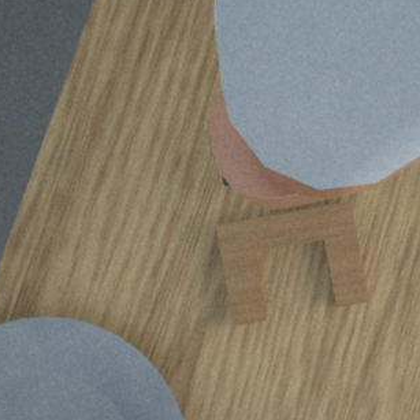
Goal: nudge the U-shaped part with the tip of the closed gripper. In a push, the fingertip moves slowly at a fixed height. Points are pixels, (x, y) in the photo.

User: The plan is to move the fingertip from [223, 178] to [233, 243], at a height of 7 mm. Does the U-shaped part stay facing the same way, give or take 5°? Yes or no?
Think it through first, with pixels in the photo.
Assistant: In the photo, it goes mostly down.
The center of mass is at [290, 254].
The push's line passes left of the center of mass.
Pushing down, left of the center of mass, turns it counterclockwise.
Answer: No
